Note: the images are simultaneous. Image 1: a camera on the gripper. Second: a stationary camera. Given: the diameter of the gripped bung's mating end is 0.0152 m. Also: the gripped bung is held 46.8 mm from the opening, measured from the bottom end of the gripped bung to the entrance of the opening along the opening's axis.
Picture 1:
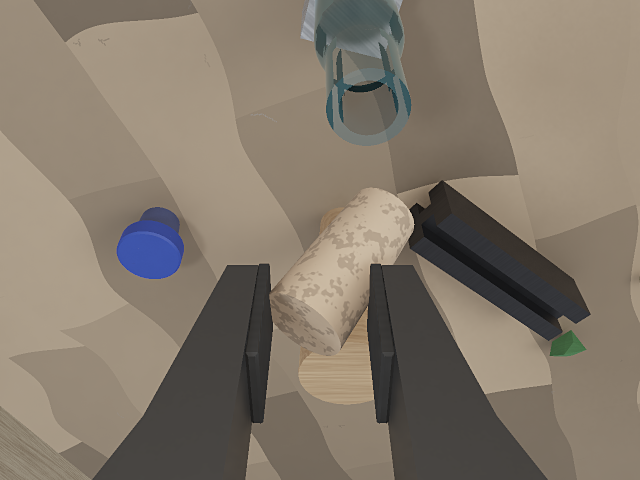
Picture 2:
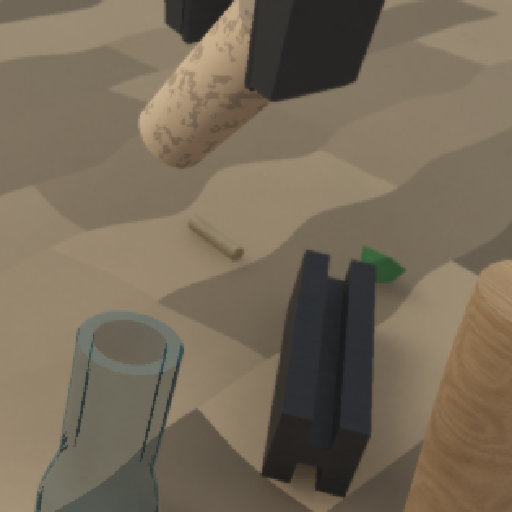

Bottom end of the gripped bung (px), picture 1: [383, 214]
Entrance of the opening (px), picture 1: [368, 108]
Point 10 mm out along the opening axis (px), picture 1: [371, 127]
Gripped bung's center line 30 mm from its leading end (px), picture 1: [303, 322]
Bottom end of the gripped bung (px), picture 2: [171, 135]
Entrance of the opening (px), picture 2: [130, 341]
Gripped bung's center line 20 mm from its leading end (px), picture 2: [238, 67]
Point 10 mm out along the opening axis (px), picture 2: [137, 302]
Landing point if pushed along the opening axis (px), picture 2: [130, 341]
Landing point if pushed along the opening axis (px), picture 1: [368, 108]
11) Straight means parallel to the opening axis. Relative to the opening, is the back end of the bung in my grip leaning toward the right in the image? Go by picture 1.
No
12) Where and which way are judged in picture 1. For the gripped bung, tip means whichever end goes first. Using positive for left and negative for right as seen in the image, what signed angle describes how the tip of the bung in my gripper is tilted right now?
-34°
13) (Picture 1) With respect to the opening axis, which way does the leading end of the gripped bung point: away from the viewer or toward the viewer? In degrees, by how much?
Toward, 5 degrees
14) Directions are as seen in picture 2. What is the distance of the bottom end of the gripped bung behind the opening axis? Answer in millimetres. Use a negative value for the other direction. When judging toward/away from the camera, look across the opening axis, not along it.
0.0
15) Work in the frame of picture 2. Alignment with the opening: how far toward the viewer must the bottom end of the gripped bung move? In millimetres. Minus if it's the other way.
0.0
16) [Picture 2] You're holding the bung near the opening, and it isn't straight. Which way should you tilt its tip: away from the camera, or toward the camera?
toward
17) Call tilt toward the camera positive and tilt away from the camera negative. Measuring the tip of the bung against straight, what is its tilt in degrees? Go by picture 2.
-23°
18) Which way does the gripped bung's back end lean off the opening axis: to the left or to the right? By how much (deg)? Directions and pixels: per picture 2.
Right, 26 degrees
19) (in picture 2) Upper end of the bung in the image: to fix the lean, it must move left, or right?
left
